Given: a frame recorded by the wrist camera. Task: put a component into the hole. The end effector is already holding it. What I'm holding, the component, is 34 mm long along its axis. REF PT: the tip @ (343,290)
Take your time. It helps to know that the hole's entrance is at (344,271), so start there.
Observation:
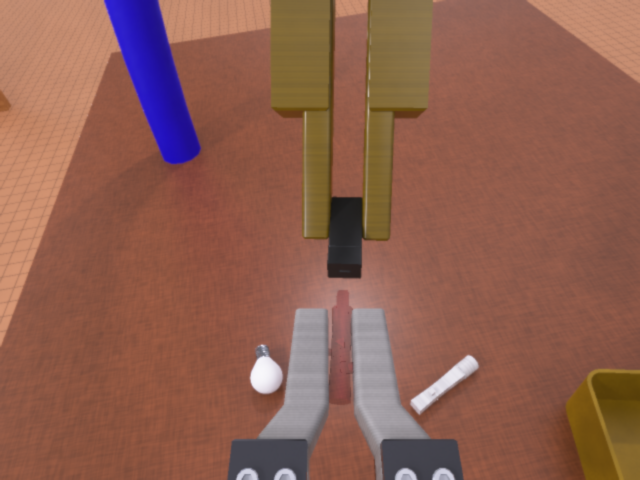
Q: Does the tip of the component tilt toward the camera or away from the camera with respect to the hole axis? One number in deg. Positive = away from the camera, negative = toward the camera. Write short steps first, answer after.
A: If it were straight, the component would be seen about 58° from end-on
It's seen about 58° from end-on
Its tail end leans 58 - 58 = 0°
So: 0
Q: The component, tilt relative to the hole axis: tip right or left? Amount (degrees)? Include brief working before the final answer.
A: Tip at (343,290)
30 mm back along its center line: (339,387)
If it were straight, that would be at (339,387)
The difference has a component of 0.4 px right
At about 3.8 px/mm, that's 0.4 / 3.8 = 0.1 mm
Its tail end leans asin(0.1 / 30) = 0° that way
So: 0 degrees
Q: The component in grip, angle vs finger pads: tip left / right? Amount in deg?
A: 3 degrees right
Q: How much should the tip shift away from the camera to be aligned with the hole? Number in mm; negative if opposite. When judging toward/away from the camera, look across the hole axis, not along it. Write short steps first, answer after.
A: Tip at (343,290), hole at (344,271)
Gap along the axis ≈ 16.8 mm
Pushed straight in, it lands at (344,246)
Its miss has a component of 24.3 px toward the camera
Scale that way ≈ 1.73 px/mm
Offset = 24.3 / 1.73 = 14.0 mm
So: 14.0
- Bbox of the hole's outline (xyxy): [338, 270, 350, 272]
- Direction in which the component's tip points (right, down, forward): [0.06, -0.79, 0.62]
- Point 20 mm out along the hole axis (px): (342,321)
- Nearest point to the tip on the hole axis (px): (342,313)
